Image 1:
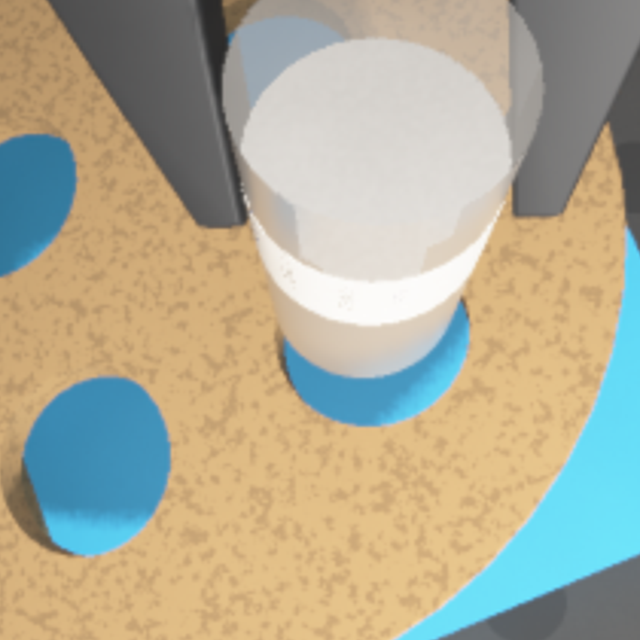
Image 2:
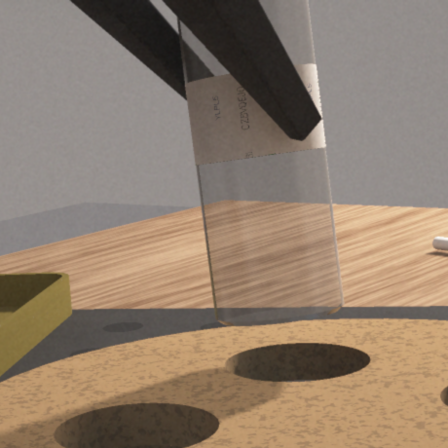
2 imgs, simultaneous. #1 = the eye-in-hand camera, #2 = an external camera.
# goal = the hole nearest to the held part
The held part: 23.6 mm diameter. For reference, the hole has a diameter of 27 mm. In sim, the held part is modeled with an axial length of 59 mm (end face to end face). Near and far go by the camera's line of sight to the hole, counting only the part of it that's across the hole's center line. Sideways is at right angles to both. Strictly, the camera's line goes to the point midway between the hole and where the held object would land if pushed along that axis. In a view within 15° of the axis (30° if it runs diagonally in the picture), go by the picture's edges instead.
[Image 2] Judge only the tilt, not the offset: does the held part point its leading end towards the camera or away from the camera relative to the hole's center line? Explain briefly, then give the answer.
Leading end at (279,316)
30 mm back along its center line: (259,154)
If it were straight, that would be at (271,153)
The difference has a component of 1.9 px away from the camera
At about 0.59 px/mm, that's 1.9 / 0.59 = 3.2 mm
Its tail end leans asin(3.2 / 30) = 6° that way, so its leading end points towards the camera
Answer: Towards
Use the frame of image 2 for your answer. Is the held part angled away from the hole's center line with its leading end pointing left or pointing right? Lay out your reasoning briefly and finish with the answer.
Leading end at (279,316)
30 mm back along its center line: (259,154)
If it were straight, that would be at (271,153)
The difference has a component of 11.7 px left
At about 5.59 px/mm, that's 11.7 / 5.59 = 2.1 mm
Its tail end leans asin(2.1 / 30) = 4° that way, so its leading end points right
Answer: Right
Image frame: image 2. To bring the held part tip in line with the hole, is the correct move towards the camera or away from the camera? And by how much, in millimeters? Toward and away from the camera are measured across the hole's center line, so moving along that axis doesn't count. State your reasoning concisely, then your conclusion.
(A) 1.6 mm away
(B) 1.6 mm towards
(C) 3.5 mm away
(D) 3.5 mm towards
Image 2: leading end at (279,316), hole at (296,361)
Image 1: leading end at (364,289), hole at (371,329)
Let g be the gap along the axis, d the offset away from image 2's camera, and s the offset to the right in image 2
s ≈ -2.7 mm
In image 2 it looks 8.5 mm out along the axis: 0.96 g + 0.27 d = 8.5
In image 1 it looks 5.1 mm out along the axis: 0.25 g - 0.8 d - 0.55 s = 5.1
Solving: g = 9.3 mm, d = -1.6 mm
Answer: A
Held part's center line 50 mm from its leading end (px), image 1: (378,128)
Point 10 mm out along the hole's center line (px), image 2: (294,309)
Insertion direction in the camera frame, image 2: [0.09, 0.97, 0.21]
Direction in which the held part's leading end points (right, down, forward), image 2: [0.14, 0.99, 0.09]
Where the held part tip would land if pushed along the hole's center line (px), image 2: (282,364)
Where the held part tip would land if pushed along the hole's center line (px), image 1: (371,307)
